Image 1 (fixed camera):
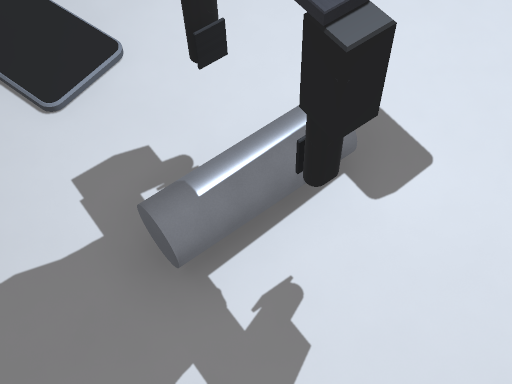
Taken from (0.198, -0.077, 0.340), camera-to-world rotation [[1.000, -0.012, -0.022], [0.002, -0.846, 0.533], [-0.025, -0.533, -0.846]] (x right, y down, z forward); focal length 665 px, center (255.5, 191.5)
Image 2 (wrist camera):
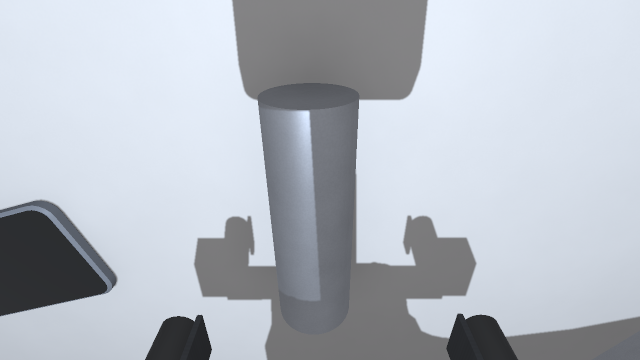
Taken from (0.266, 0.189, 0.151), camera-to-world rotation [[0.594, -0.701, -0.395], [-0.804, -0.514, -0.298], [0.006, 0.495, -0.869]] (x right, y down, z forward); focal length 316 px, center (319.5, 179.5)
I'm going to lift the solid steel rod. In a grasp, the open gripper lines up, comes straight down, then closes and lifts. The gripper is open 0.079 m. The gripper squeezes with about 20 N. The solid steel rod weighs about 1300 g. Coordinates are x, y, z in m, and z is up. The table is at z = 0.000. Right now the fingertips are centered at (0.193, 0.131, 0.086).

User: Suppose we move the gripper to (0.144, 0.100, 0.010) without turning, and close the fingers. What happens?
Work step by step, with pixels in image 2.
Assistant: Open fingertips: (253, 280) and (381, 279)
Their height above the table: 0.010 m
Way in: clear.
The fingers overlap it by 0.031 m from their tips.
Width at the pads: 0.041 m
Once gripped, the pads press on it head-on.
Weight: about 1300 g
Center of mass: (312, 219), 0.058 m horizontally from the middle of where it's gripped
That's more twist than the pads can resist.
Answer: It swings in the fingers, since they grip too far from its center of mass.
